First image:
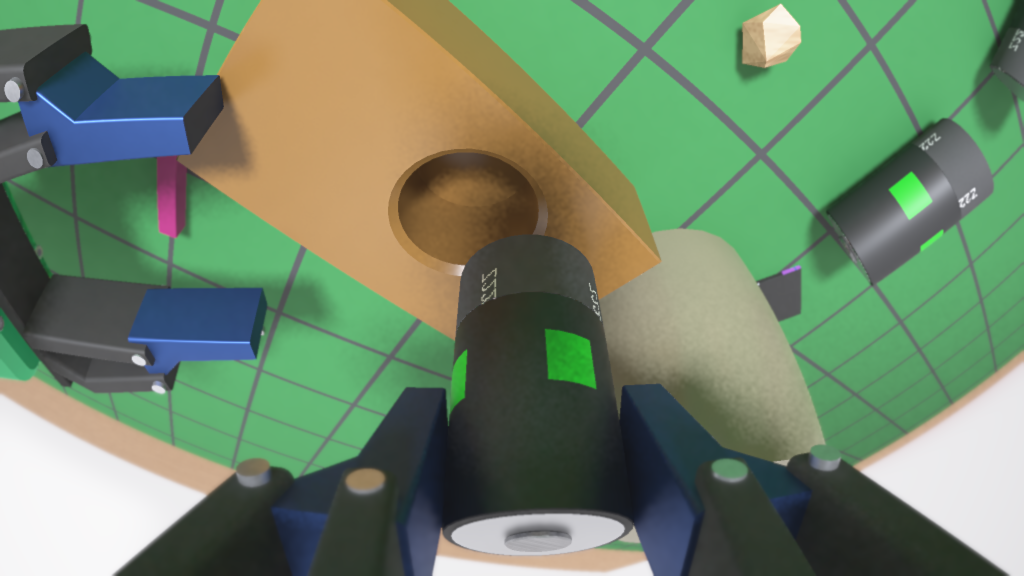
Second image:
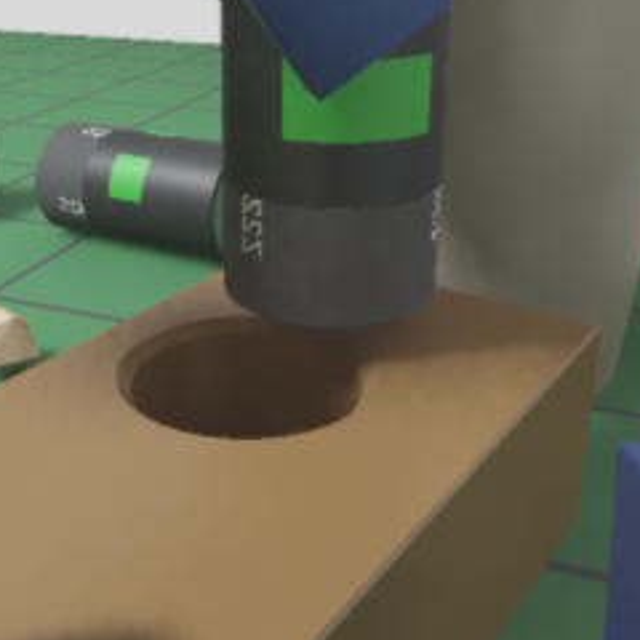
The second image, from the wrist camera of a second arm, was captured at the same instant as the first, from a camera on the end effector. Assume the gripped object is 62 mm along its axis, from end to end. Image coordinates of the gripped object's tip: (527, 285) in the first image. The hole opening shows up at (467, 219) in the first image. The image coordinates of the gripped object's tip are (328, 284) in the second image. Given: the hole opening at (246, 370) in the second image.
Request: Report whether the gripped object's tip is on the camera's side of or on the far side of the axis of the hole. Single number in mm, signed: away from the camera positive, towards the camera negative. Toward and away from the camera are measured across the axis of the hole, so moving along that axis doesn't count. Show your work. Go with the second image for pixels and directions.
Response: The second image: tip at (328, 284), hole at (246, 370)
The first image: tip at (527, 285), hole at (467, 219)
Let g be the gap along the axis, d the offset away from the second image's camera, and s the offset to the right in the second image
s ≈ 12.2 mm
In the second image it looks 13.3 mm out along the axis: 0.89 g + 0.46 d - 0.02 s = 13.3
In the first image it looks 16.2 mm across the axis (right is positive): 1.0 d - 0.09 s = 16.2
Solving: g = 6.3 mm, d = 17.3 mm
So: 17.3
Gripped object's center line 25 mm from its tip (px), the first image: (531, 369)
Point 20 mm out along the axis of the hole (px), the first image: (461, 279)
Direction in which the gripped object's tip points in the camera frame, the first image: [-0.01, -0.71, 0.70]
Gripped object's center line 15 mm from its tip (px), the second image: (330, 193)
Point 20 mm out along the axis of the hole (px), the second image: (245, 239)
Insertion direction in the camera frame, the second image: [0.01, 0.94, 0.34]
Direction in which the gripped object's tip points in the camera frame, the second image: [0.01, 0.94, 0.34]
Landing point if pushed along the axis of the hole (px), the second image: (327, 320)
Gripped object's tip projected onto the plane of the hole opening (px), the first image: (526, 268)
